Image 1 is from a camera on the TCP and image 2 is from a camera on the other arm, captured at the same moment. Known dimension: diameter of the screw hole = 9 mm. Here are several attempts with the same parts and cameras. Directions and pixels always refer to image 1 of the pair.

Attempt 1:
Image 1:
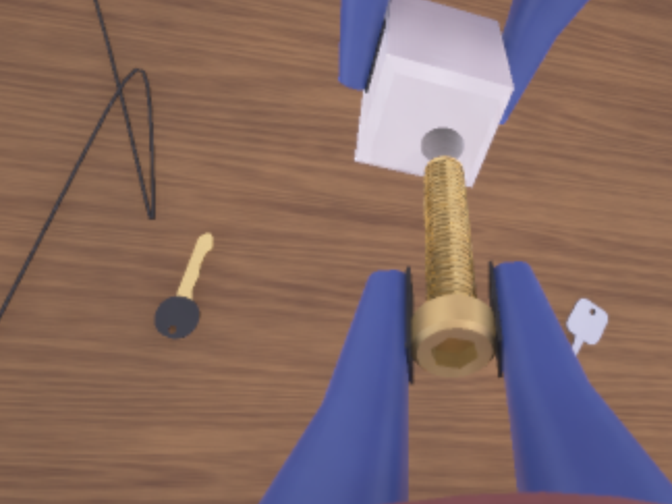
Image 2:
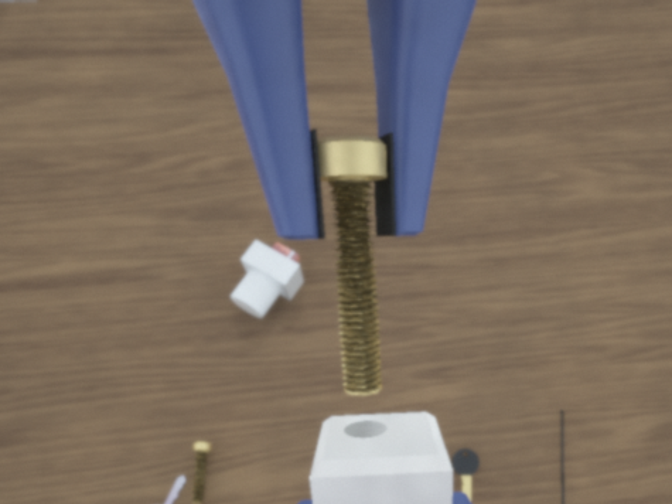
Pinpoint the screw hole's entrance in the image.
(442, 146)

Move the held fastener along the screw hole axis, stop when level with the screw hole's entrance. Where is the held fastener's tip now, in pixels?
(442, 146)

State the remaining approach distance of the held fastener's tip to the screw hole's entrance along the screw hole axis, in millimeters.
8.7 mm

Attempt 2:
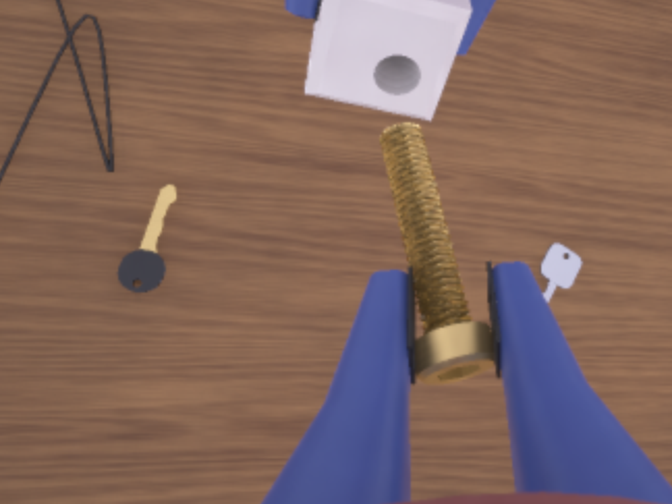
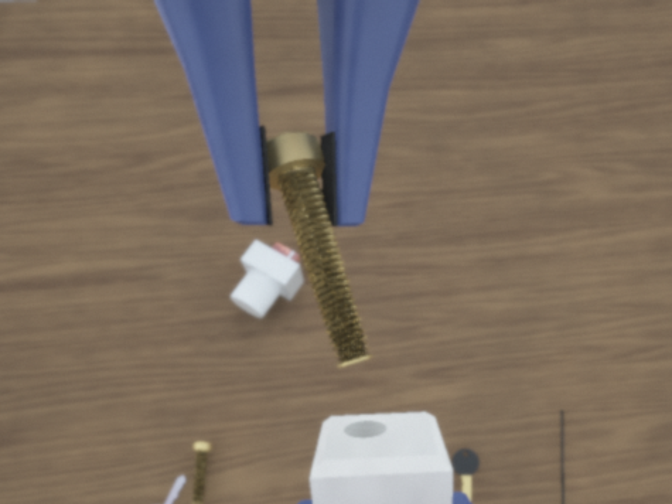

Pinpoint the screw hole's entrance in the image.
(397, 75)

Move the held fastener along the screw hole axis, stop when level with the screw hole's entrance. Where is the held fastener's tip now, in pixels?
(399, 93)

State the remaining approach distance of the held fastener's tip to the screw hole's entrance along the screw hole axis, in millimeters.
13.3 mm
